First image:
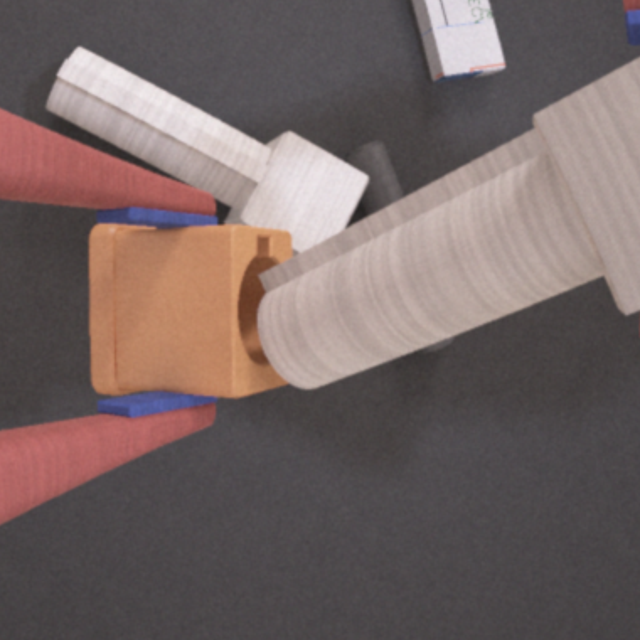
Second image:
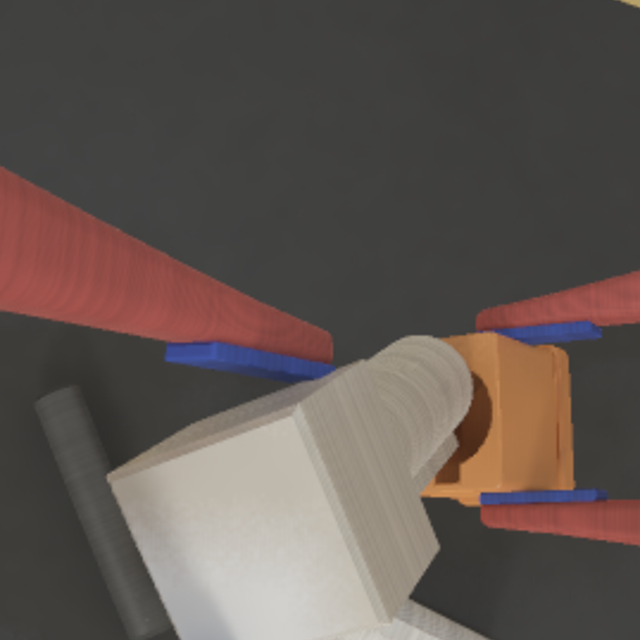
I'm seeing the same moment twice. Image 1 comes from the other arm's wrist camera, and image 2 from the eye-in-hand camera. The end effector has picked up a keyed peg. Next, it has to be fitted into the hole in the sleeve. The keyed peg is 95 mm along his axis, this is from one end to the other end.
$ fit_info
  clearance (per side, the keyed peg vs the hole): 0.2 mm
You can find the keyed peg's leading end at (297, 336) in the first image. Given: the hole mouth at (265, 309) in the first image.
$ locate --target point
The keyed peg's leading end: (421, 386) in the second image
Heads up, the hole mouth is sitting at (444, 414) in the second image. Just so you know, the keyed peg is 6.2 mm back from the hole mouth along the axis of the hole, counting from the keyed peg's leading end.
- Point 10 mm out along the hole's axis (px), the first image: (311, 309)
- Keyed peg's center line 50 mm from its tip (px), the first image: (515, 239)
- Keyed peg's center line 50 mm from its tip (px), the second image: (347, 453)
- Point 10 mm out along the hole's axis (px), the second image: (419, 409)
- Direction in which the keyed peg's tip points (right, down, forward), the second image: [0.30, -0.31, 0.90]
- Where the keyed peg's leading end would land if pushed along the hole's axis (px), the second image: (437, 389)
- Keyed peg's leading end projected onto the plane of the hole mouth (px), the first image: (269, 335)
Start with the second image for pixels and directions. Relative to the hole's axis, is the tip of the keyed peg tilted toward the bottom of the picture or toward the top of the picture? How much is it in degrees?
Up, 16°
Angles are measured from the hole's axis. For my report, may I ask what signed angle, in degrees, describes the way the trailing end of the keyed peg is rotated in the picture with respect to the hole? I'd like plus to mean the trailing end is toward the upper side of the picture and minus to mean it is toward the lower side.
-16°
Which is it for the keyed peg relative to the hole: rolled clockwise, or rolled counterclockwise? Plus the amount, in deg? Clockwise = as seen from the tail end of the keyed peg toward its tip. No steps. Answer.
Counterclockwise, 12°
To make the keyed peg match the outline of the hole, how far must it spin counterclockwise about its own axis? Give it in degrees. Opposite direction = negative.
-12
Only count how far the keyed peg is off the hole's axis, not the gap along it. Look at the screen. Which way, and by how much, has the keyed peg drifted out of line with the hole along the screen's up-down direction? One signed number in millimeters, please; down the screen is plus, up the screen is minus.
-5 mm
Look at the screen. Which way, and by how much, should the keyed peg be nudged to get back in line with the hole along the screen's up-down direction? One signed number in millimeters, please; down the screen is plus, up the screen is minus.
+5 mm
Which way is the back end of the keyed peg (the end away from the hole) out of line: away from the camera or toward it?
Toward it
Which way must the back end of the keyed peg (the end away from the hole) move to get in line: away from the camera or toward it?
Away from the camera
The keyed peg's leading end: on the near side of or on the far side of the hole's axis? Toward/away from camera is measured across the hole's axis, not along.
Far side
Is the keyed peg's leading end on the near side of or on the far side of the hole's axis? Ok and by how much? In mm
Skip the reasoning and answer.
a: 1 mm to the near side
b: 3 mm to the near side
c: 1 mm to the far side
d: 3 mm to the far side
d
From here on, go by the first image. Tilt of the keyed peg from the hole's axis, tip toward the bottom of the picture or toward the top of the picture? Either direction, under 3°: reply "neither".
Down
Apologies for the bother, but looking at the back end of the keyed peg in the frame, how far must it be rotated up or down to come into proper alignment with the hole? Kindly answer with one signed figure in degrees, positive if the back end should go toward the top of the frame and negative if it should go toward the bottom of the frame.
-19°
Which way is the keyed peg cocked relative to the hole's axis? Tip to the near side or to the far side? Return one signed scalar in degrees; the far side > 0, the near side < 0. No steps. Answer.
+17
